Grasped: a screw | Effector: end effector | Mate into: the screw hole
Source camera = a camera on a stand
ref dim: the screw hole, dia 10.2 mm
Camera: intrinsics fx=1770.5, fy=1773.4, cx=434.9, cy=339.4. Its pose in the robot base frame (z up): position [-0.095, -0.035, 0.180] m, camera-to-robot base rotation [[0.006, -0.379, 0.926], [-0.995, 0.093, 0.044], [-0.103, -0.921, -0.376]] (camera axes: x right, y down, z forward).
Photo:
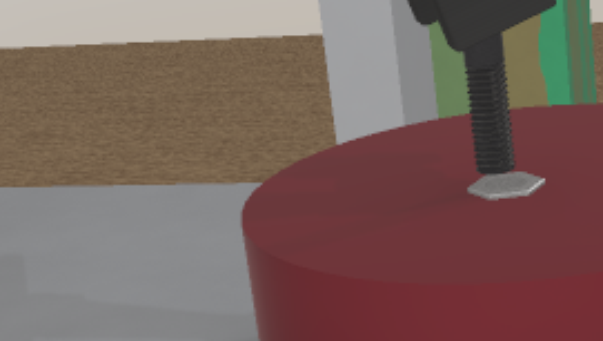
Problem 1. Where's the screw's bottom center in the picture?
(495, 169)

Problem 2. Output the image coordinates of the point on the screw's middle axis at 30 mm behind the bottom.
(483, 48)

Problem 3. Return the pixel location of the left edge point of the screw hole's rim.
(485, 184)

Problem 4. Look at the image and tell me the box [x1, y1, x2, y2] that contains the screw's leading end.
[476, 163, 515, 175]

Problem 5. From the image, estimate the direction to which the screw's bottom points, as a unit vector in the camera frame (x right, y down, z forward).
[0.11, 0.92, 0.38]

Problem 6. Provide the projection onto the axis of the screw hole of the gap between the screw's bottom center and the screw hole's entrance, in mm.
4.0 mm

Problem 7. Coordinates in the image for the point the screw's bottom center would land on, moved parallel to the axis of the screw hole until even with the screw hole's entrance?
(497, 184)

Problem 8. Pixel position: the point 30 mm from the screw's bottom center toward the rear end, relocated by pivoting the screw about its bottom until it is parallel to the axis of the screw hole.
(484, 47)

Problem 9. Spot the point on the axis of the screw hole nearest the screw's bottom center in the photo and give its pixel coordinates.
(504, 167)

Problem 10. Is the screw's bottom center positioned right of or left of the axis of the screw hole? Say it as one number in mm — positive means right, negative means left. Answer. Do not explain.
-2.1

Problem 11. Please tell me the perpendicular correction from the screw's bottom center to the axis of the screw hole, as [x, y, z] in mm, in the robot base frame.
[0.7, -2.1, 0.0]

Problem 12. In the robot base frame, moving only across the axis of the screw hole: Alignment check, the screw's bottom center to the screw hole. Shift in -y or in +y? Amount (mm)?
-y, 2.1 mm

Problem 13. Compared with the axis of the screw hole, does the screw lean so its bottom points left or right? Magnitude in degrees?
right, 1°

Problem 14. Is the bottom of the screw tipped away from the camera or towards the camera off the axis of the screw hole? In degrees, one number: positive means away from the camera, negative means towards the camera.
0

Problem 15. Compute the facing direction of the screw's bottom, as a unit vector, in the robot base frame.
[0.00, -0.01, -1.00]

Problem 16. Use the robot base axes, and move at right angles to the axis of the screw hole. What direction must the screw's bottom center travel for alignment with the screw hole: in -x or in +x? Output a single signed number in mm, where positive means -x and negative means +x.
-0.7
